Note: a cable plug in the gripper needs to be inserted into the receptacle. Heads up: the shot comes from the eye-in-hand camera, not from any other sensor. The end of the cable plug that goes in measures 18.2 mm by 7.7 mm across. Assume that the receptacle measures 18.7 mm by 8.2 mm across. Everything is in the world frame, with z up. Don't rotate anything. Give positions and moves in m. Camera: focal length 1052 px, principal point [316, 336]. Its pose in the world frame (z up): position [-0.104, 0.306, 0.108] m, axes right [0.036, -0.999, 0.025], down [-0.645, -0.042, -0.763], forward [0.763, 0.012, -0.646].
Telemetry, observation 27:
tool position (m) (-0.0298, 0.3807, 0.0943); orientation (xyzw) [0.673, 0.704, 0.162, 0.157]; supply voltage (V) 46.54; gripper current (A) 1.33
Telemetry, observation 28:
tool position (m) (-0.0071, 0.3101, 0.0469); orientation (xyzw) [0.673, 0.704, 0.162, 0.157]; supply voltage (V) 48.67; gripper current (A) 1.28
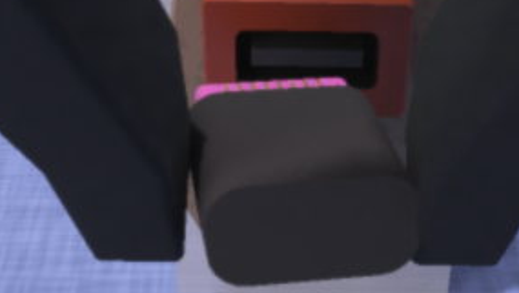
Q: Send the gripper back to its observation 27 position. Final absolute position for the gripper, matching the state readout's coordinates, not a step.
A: (-0.0298, 0.3807, 0.0943)

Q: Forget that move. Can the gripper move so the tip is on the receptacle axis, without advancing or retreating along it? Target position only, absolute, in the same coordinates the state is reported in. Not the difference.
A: (-0.0069, 0.3058, 0.0472)
